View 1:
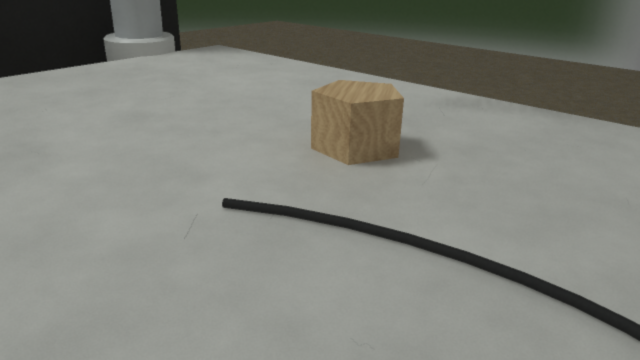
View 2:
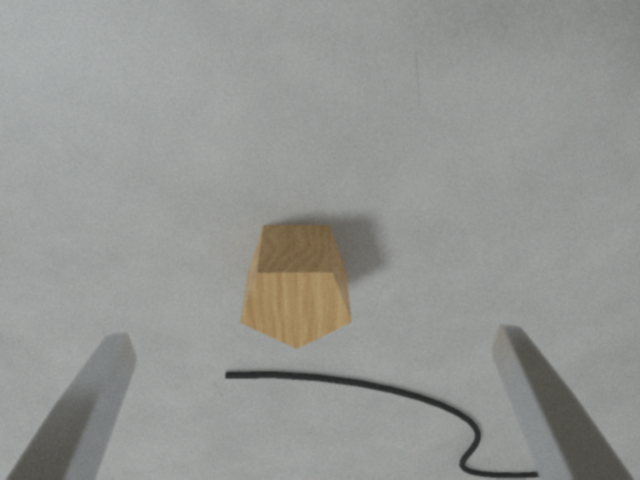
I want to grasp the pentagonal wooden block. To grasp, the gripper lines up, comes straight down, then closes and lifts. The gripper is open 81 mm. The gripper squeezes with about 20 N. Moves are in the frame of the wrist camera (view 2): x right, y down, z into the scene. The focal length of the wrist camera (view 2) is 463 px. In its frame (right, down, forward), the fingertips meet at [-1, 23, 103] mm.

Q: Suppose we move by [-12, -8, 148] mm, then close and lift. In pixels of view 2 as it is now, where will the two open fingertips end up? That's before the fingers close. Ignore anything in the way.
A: [220, 268] and [369, 265]

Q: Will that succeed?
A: Yes

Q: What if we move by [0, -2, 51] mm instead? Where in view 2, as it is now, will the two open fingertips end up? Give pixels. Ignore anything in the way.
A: [195, 303] and [437, 298]

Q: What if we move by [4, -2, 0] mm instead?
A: [152, 338] and [515, 330]

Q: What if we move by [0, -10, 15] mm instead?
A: [156, 291] and [473, 285]

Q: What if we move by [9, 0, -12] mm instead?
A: [154, 358] and [564, 349]
